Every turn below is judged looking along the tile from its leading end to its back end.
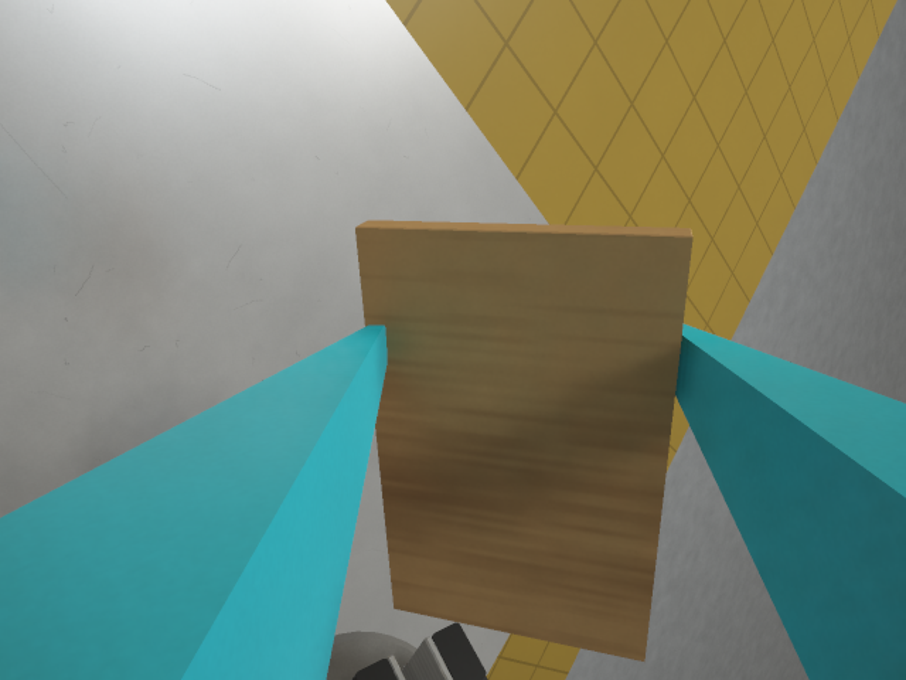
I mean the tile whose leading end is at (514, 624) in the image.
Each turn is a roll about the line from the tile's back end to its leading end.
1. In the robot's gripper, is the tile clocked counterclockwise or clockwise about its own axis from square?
Counterclockwise
